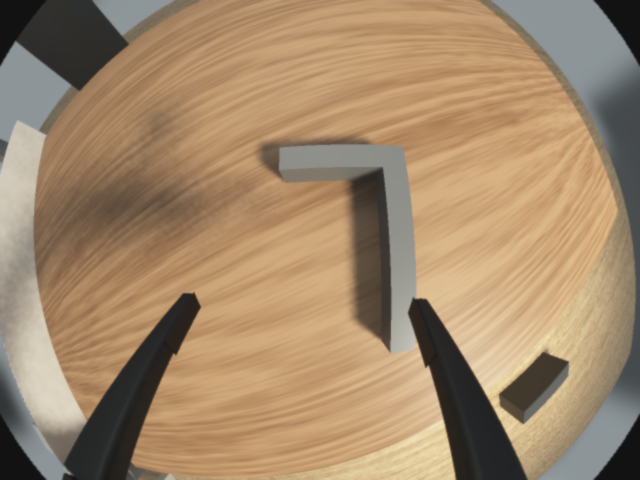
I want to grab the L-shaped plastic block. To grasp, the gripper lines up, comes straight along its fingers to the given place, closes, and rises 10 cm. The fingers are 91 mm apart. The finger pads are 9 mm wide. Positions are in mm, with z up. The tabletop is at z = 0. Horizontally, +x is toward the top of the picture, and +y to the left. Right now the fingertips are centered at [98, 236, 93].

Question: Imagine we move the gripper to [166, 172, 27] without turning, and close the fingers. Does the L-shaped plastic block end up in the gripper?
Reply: Yes
